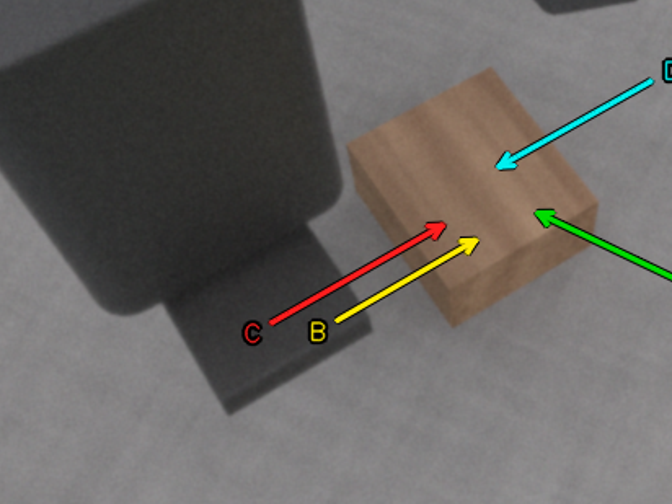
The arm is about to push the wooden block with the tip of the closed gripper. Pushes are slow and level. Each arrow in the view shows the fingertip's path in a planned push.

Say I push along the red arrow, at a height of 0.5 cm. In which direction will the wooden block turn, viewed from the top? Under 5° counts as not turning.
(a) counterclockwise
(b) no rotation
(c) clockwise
b
